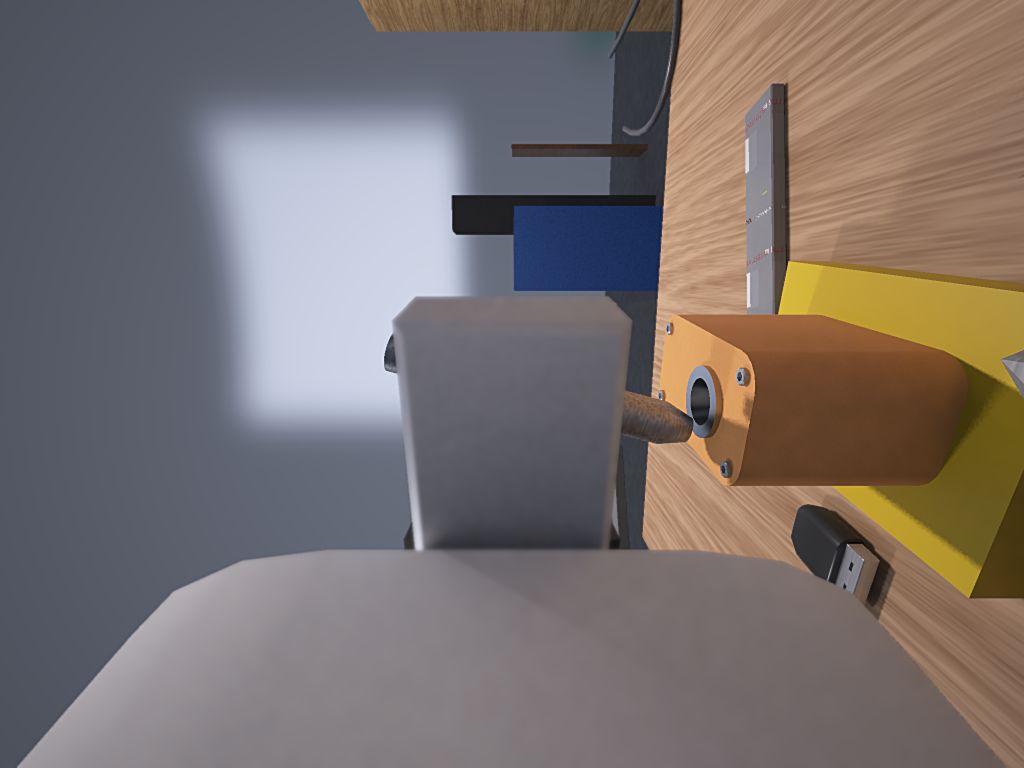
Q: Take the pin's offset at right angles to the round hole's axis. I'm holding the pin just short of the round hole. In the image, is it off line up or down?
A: down
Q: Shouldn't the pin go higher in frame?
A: Yes
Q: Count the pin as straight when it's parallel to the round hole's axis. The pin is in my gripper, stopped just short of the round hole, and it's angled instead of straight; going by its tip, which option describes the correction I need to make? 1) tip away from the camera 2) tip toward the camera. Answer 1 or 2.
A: 1
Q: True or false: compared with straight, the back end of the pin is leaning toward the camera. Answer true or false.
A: false
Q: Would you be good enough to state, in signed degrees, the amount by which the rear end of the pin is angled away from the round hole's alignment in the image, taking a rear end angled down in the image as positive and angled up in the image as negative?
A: -15.1°
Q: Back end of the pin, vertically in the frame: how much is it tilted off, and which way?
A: 15.1°, up
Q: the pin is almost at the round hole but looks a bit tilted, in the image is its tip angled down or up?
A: its tip is angled down.
